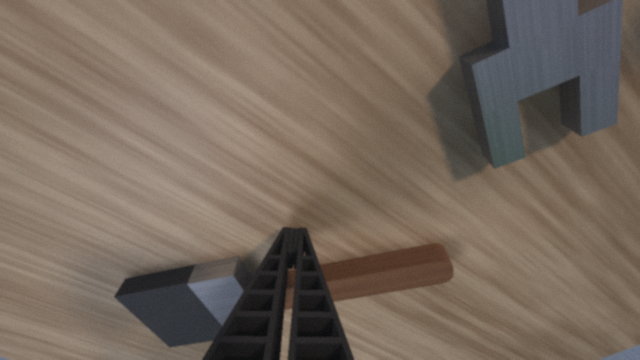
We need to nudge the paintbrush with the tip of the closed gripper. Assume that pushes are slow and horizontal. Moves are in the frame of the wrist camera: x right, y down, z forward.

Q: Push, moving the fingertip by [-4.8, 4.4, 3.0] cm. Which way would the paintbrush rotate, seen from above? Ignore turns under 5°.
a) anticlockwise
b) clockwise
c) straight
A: a

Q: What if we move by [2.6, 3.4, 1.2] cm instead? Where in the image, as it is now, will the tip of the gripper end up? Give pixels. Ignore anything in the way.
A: [345, 296]
